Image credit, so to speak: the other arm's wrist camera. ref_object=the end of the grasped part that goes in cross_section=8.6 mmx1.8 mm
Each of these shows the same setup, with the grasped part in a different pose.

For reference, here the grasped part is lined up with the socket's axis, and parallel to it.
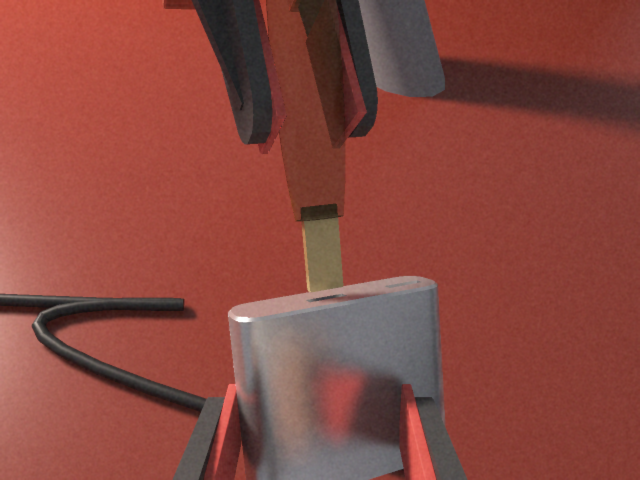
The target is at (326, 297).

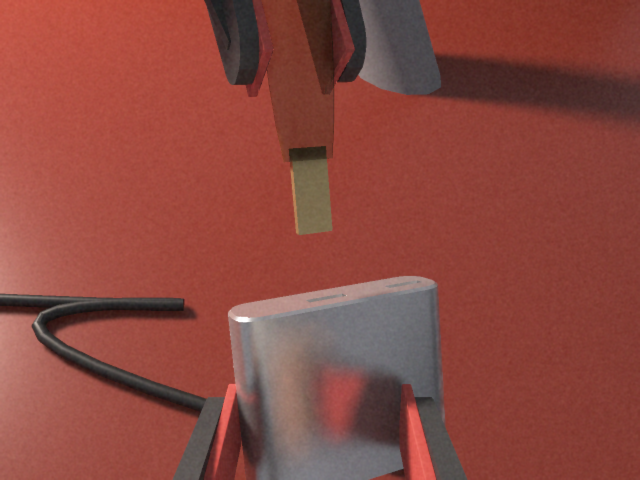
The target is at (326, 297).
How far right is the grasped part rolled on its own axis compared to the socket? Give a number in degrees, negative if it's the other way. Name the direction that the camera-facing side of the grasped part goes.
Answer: 0
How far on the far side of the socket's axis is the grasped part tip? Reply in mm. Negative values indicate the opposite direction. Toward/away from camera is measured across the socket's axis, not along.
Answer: +1.0
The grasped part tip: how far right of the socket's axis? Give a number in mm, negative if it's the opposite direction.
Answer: -1.5
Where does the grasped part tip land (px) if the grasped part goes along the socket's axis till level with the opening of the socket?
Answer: (319, 297)

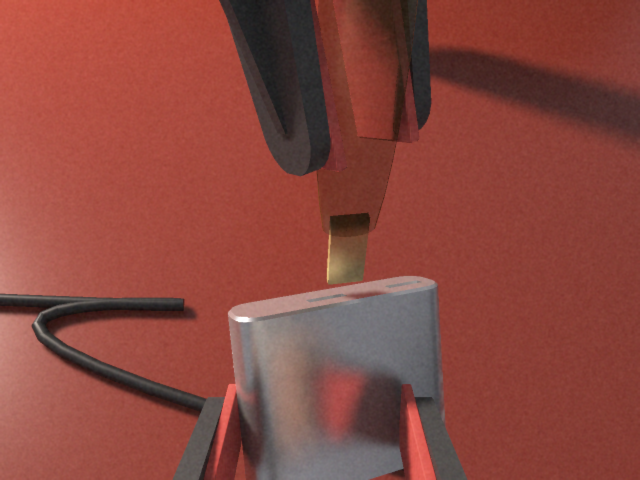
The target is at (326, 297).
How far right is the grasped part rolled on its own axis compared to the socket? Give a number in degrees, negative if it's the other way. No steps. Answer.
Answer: -13
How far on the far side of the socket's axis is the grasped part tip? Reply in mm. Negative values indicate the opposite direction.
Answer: +2.3
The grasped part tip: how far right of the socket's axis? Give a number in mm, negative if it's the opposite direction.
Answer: +4.8
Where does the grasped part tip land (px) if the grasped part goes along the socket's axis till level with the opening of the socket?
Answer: (345, 294)

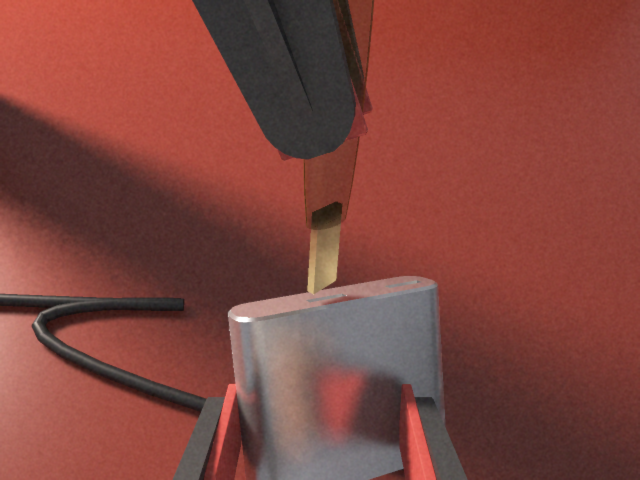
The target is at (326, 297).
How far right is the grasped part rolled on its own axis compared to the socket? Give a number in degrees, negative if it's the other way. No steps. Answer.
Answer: +29
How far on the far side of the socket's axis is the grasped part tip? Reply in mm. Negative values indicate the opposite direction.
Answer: -2.4
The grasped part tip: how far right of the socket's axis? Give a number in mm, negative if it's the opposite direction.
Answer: -0.8
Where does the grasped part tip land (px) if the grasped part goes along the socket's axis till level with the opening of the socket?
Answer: (323, 300)

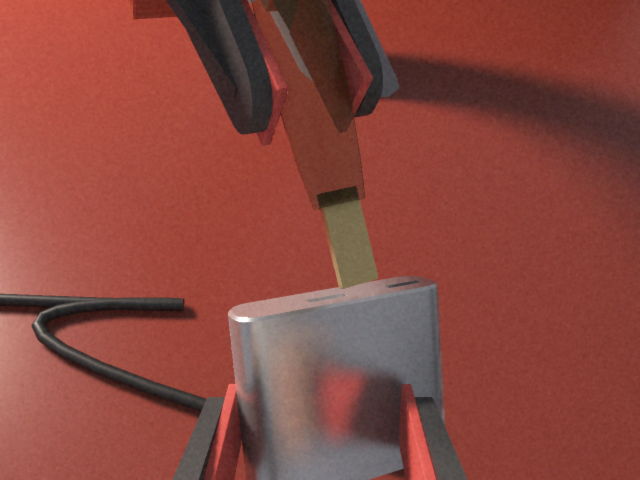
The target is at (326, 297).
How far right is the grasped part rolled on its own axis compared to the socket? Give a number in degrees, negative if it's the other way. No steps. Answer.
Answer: +4
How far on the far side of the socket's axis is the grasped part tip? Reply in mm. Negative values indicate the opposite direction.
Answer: -16.1
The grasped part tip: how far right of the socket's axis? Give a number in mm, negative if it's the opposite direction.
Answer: +7.6
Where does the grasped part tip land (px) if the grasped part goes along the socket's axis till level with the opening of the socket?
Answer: (361, 313)

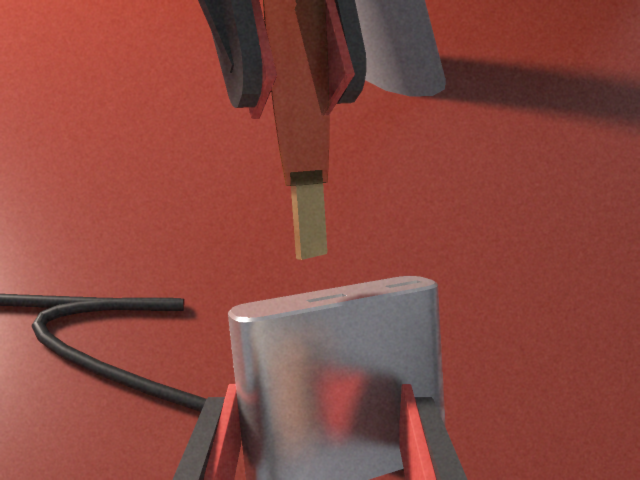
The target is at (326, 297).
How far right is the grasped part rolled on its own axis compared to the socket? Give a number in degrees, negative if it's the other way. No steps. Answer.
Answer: +23
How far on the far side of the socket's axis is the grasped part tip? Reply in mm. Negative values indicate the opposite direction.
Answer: -0.6
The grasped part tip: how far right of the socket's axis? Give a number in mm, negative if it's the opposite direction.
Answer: -2.5
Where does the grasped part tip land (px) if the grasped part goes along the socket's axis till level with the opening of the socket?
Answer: (315, 299)

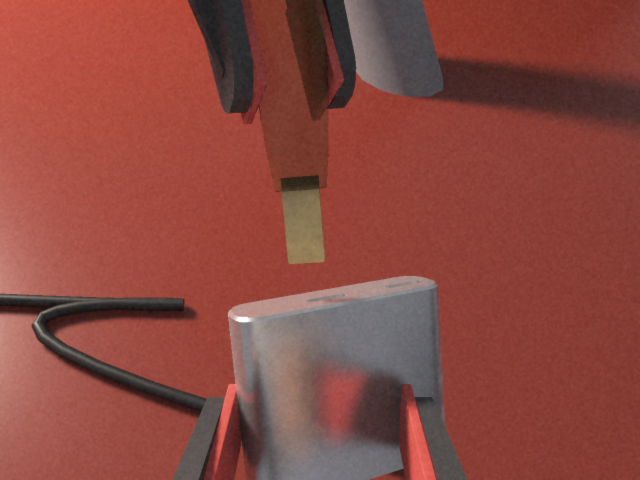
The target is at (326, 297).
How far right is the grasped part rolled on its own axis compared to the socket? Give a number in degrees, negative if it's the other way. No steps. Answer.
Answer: -29
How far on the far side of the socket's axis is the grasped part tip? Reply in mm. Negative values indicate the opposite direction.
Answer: -1.6
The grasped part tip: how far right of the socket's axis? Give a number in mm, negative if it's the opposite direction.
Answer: -3.9
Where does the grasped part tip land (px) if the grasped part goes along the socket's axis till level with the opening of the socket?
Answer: (310, 300)

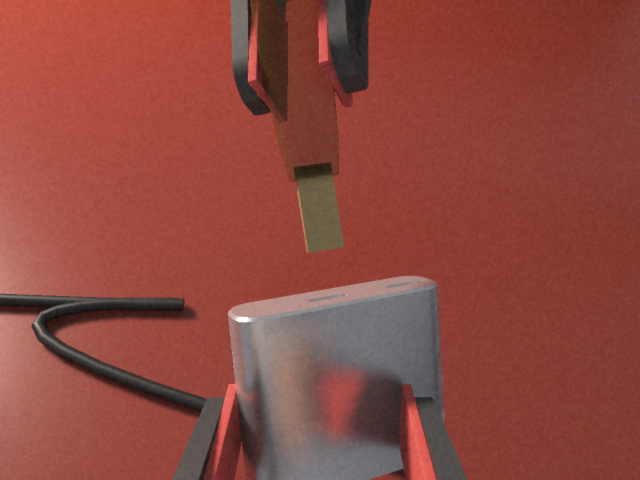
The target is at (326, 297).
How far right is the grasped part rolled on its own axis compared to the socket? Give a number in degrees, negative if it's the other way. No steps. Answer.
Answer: -9
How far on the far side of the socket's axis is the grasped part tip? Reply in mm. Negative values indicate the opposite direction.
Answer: -2.0
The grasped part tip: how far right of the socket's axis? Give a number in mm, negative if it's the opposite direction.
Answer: +0.8
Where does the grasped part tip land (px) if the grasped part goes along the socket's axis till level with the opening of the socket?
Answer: (329, 299)
